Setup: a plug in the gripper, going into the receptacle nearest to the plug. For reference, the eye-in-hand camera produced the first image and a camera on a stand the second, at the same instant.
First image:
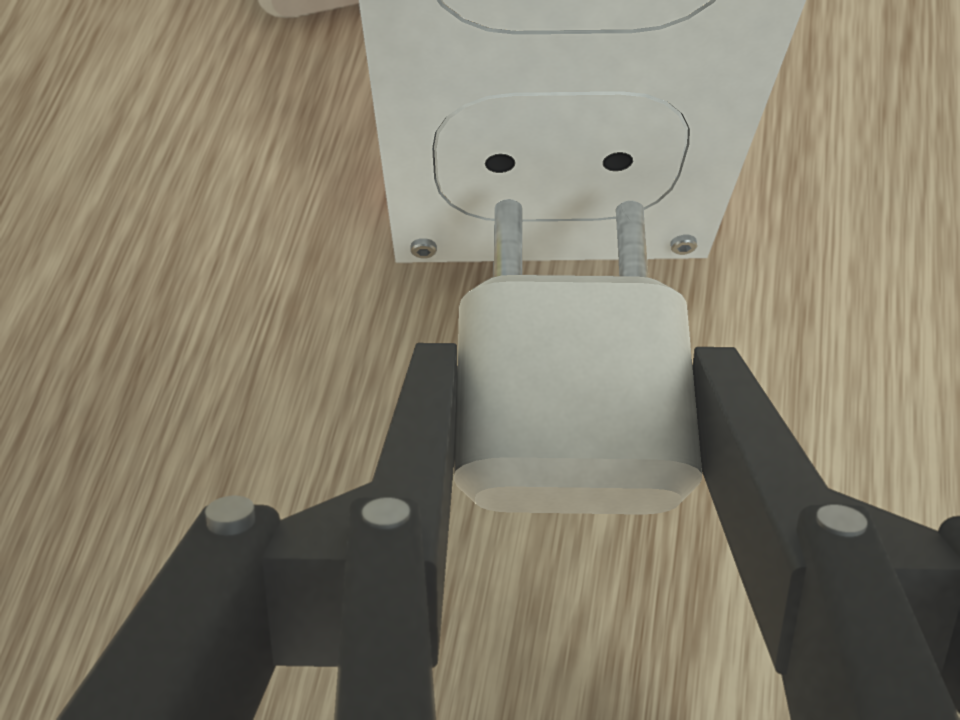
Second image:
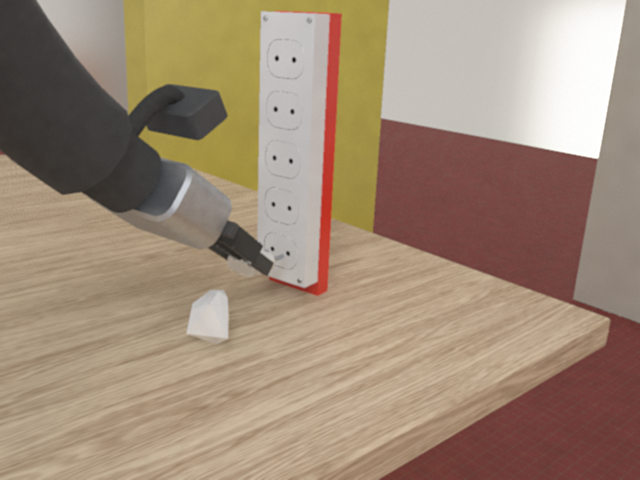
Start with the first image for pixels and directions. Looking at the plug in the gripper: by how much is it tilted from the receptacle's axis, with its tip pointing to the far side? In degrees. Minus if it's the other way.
+0.4

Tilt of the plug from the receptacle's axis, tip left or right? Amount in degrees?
2.0° right

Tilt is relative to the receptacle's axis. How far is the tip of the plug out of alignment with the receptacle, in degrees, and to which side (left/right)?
2.0 degrees, right
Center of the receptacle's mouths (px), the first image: (559, 162)
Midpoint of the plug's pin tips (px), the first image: (568, 206)
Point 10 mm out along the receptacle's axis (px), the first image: (562, 213)
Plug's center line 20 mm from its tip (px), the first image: (572, 316)
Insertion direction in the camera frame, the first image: [-0.02, -0.89, 0.45]
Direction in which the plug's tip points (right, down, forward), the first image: [0.02, -0.89, 0.46]
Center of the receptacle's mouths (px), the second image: (280, 251)
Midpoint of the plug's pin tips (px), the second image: (275, 253)
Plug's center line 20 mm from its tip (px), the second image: (260, 258)
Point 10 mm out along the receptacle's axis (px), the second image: (273, 253)
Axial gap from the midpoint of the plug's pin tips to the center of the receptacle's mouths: 8.6 mm
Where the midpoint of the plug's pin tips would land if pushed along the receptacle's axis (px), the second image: (281, 251)
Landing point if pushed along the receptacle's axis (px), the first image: (565, 162)

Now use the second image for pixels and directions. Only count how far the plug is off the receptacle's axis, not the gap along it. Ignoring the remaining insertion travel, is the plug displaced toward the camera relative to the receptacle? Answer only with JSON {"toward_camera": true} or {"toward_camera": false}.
{"toward_camera": true}

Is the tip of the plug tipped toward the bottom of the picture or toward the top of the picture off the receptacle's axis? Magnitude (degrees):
1.1° down
